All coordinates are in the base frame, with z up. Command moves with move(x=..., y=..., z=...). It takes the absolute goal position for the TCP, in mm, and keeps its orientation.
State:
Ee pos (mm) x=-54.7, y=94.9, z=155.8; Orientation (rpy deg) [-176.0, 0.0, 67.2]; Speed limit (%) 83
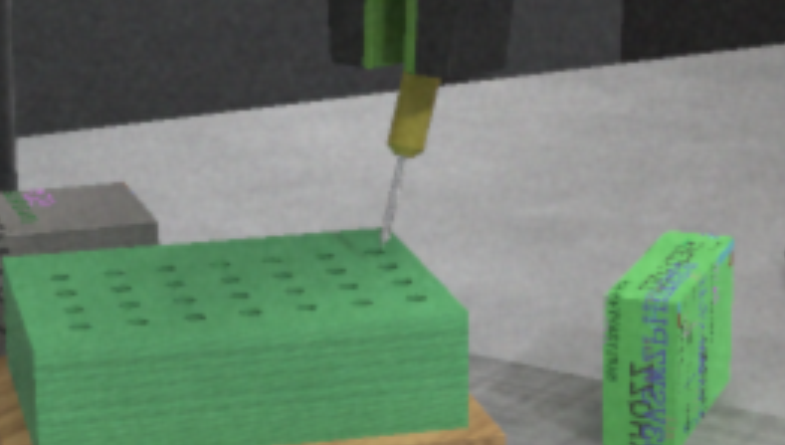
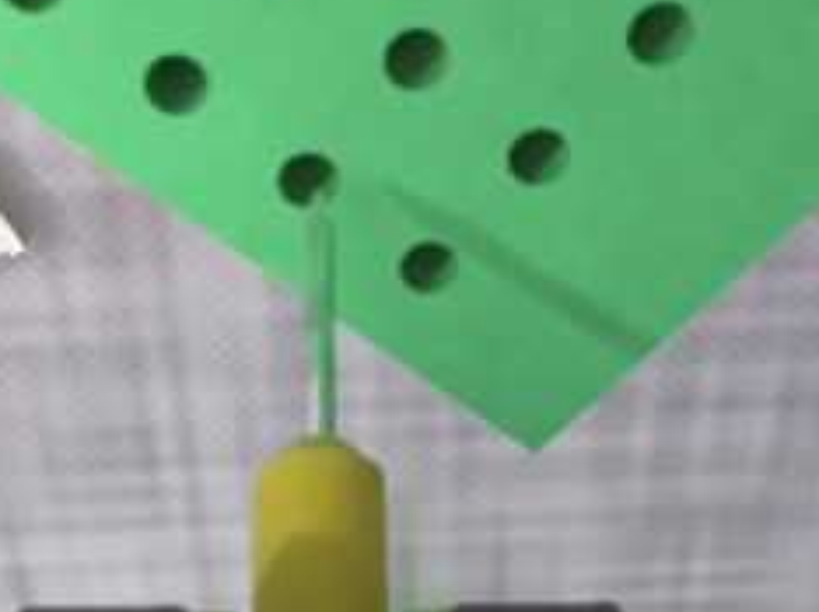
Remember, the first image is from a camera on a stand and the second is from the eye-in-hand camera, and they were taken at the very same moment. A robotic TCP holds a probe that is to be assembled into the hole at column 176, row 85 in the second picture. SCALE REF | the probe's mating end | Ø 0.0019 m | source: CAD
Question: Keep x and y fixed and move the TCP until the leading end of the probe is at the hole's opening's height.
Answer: move(x=-54.7, y=94.9, z=152.2)
